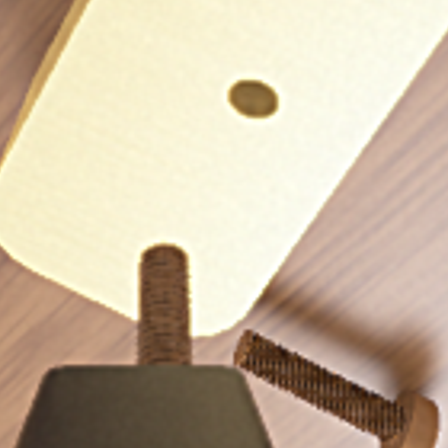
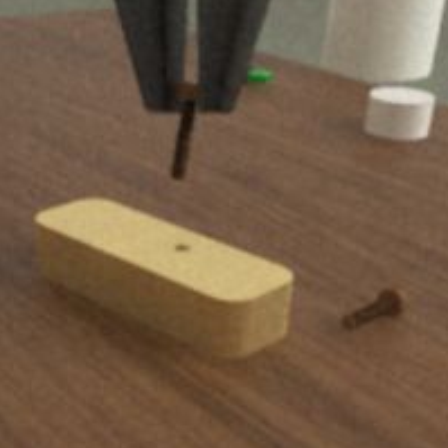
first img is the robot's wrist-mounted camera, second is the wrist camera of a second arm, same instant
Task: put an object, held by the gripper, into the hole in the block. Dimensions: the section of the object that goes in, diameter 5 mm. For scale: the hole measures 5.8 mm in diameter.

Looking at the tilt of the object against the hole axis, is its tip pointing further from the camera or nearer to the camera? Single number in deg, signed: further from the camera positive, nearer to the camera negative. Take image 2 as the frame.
-10
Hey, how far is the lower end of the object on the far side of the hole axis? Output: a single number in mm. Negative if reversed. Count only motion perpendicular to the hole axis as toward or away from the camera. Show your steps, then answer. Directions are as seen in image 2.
Image 2: tip at (177, 179), hole at (181, 247)
Image 1: tip at (164, 258), hole at (253, 99)
Let g be the gap along the axis, d the offset away from image 2's camera, and s the offset to the right in image 2
s ≈ -2.5 mm
In image 2 it looks 19.7 mm out along the axis: 0.93 g + 0.37 d = 19.7
In image 1 it looks -5.0 mm across the axis (right is positive): 0.89 d + 0.45 s = -5.0
Solving: g = 22.9 mm, d = -4.4 mm
Final answer: -4.4
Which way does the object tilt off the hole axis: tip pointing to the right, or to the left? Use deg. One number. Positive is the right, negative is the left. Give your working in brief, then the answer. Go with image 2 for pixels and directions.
Tip at (177, 179)
20 mm back along its center line: (189, 108)
If it were straight, that would be at (180, 109)
The difference has a component of 8.3 px to the right
At about 3.46 px/mm, that's 8.3 / 3.46 = 2.4 mm
Its back end leans asin(2.4 / 20) = 7° that way, so its tip points to the left
Final answer: -7
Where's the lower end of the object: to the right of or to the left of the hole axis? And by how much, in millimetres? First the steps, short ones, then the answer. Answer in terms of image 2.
Tip at (177, 179), hole at (181, 247)
Gap along the axis ≈ 23.0 mm
Pushed straight in, it lands at (173, 252)
Its miss has a component of 8.0 px to the left
Scale that way ≈ 3.16 px/mm
Offset = 8.0 / 3.16 = 2.5 mm
Final answer: 2.5 mm left
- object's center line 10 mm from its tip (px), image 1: (164, 356)
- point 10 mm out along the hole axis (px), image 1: (238, 170)
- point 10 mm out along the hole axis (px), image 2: (183, 217)
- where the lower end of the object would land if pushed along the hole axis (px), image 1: (208, 85)
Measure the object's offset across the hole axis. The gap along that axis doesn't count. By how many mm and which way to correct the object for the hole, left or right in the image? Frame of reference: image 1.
5.0 mm right
